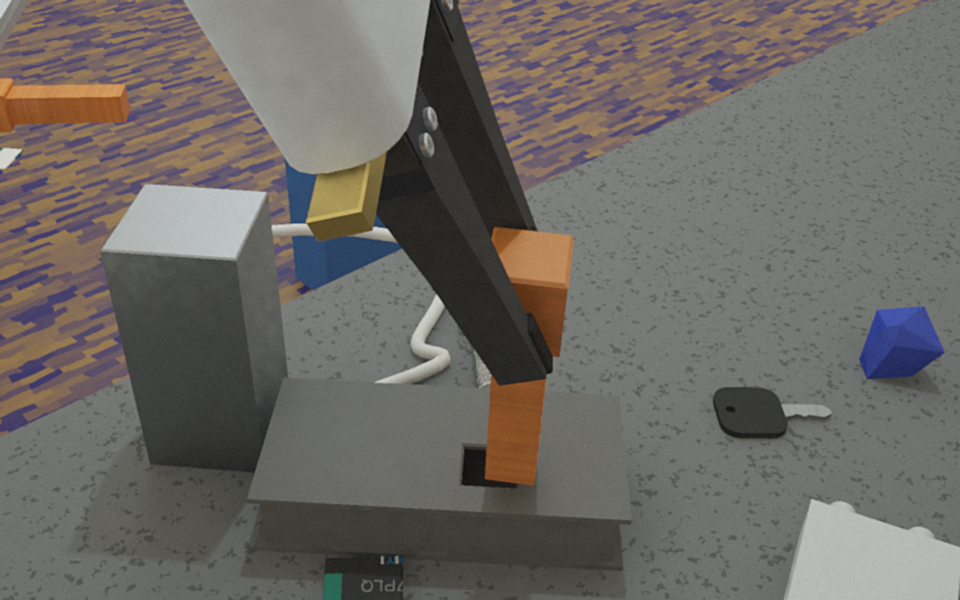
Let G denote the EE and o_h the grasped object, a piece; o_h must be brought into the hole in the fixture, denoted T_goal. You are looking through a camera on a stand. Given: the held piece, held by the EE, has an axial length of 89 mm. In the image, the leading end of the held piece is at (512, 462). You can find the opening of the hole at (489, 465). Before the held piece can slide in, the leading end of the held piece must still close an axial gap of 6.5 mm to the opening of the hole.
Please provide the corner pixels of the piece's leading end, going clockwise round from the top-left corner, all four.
(491, 441), (538, 447), (534, 485), (484, 478)
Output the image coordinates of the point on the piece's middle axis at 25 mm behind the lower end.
(516, 412)
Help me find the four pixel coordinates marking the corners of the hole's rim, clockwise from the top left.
(464, 444), (517, 447), (516, 486), (461, 483)
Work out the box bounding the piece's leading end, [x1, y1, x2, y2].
[484, 441, 538, 485]
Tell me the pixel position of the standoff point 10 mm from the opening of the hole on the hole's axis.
(490, 444)
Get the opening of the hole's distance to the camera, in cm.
34.5 cm
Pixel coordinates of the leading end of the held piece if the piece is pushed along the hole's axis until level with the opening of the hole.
(511, 476)
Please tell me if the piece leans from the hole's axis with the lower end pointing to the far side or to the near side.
far side
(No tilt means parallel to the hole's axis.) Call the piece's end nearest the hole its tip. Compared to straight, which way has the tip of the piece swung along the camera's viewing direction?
Away from the camera
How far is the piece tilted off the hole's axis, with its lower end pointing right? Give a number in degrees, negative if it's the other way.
0
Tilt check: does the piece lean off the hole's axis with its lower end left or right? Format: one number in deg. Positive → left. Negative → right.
0
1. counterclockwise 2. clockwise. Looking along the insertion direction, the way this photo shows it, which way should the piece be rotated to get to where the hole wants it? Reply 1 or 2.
1
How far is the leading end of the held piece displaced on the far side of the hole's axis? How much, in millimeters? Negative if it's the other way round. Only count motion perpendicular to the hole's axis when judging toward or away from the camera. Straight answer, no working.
-4.5
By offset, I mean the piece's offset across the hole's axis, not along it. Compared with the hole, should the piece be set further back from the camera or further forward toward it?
Further back
